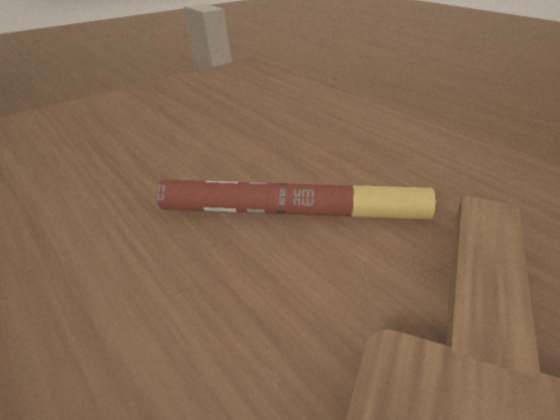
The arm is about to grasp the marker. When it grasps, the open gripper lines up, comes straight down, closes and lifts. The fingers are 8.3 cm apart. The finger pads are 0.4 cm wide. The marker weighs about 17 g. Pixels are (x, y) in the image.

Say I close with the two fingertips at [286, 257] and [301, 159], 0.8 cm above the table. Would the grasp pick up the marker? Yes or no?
Yes
